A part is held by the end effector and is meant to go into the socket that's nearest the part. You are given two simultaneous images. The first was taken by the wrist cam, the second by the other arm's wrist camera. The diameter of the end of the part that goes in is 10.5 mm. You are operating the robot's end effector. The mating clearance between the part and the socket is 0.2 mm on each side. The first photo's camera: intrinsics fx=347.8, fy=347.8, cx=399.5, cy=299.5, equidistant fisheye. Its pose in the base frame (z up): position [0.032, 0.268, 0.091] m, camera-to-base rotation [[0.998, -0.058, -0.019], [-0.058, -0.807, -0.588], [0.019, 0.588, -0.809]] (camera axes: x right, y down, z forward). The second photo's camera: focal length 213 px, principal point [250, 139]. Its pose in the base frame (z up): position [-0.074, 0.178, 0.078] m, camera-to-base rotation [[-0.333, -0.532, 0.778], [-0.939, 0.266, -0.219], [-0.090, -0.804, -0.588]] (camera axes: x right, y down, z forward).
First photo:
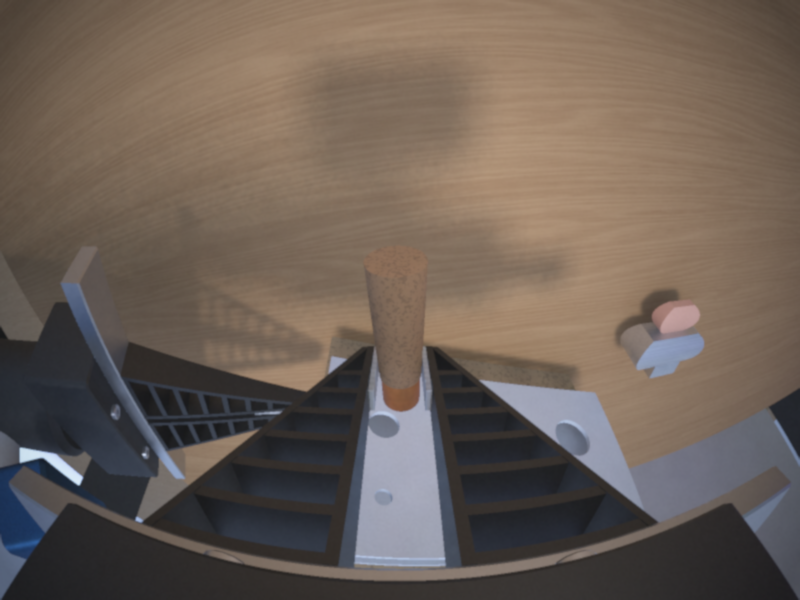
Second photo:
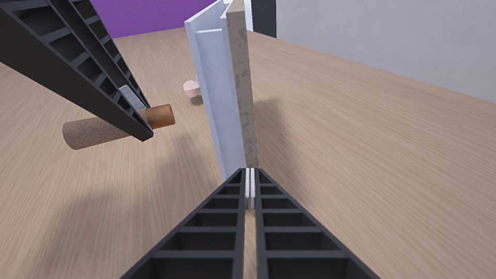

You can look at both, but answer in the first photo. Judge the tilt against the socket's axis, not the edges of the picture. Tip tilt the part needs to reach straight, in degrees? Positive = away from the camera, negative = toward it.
-5°

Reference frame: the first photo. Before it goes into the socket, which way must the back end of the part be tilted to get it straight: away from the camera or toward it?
The back end must be tilted 5° away from the camera.

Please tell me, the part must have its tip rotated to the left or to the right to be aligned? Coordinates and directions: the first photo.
To the left.

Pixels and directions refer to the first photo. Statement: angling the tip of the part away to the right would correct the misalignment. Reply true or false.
false

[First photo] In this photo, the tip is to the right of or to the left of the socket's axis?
right

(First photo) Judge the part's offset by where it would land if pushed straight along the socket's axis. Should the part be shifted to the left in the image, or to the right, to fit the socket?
It should be shifted to the left.

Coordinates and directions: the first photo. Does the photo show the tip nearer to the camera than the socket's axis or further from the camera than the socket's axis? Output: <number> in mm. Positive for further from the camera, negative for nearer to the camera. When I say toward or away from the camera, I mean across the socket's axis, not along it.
-5
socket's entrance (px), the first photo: [384, 424]
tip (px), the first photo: [401, 397]
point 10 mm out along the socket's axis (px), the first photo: [391, 407]
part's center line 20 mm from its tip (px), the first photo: [399, 348]
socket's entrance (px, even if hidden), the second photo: [218, 118]
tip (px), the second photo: [172, 113]
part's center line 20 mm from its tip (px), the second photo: [129, 123]
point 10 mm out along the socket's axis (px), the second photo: [198, 120]
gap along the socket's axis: 22 mm
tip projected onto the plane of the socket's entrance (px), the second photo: [216, 109]
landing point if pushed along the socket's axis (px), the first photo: [384, 436]
